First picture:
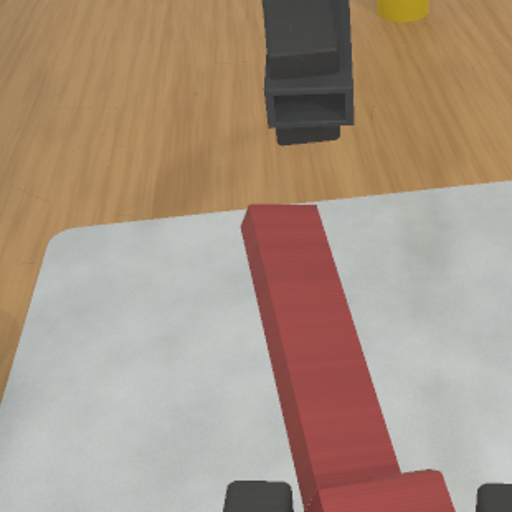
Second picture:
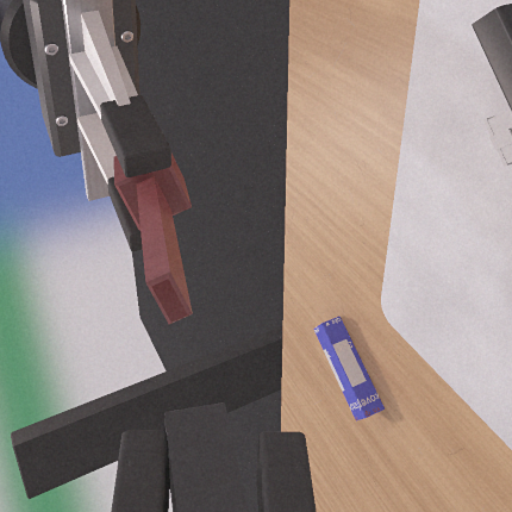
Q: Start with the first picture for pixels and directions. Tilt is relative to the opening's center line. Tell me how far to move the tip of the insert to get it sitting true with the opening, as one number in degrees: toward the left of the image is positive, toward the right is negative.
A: -14°

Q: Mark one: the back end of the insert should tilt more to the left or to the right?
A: left

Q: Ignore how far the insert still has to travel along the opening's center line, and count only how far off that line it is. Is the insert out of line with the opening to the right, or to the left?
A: left

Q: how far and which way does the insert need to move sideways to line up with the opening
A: 5.7 mm right

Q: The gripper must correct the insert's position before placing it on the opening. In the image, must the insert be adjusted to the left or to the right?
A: To the right

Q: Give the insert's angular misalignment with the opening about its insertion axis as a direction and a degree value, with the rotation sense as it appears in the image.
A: clockwise 21 deg

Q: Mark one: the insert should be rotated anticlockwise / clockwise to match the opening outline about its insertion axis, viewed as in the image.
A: anticlockwise

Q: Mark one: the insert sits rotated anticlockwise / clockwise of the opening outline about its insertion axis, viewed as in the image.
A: clockwise

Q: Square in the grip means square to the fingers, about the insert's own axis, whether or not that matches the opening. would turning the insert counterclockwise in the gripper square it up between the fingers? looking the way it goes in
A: yes

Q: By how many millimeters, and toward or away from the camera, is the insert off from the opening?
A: 0.7 mm toward the camera.

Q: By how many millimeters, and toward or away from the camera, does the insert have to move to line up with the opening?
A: 0.7 mm away from the camera.

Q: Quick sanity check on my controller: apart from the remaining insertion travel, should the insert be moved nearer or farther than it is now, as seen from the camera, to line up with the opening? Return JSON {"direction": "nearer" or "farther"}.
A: {"direction": "farther"}
